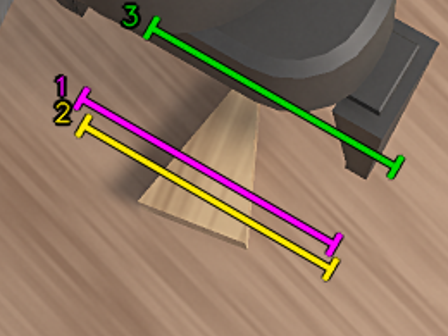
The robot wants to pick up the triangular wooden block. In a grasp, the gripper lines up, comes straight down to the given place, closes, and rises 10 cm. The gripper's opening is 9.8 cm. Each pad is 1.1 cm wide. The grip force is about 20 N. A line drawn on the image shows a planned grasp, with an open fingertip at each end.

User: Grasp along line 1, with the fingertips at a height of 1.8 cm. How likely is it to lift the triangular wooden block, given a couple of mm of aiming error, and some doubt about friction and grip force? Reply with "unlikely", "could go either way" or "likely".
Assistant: unlikely
